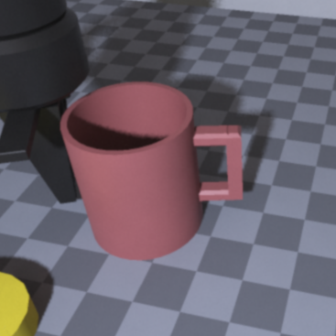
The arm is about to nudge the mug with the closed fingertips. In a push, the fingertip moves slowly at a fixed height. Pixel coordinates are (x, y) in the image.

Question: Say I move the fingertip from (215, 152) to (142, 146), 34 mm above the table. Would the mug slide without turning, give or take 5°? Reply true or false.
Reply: false
